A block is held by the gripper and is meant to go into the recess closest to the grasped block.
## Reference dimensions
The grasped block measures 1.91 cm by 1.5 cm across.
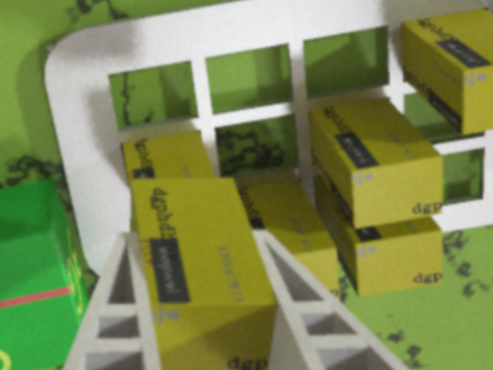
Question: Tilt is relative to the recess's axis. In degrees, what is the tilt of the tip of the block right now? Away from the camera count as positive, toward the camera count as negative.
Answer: -2.6°
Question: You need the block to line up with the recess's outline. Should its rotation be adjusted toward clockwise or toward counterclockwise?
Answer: It should be adjusted toward counterclockwise.
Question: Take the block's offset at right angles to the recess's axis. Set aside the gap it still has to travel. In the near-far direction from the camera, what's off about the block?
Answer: It's too far from the camera.
